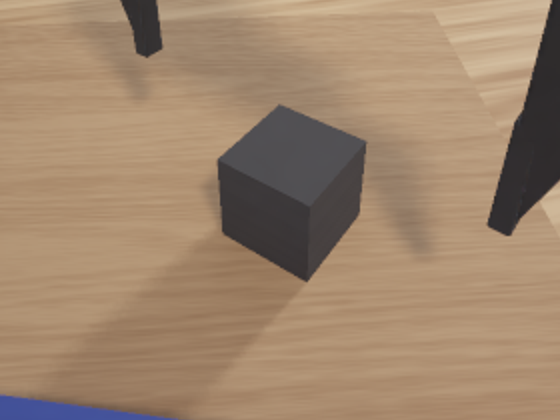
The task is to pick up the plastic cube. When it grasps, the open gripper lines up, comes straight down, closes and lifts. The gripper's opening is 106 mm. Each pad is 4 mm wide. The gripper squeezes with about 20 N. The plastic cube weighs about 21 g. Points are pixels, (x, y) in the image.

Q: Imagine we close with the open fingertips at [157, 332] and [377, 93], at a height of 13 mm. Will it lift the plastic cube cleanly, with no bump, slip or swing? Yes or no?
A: Yes
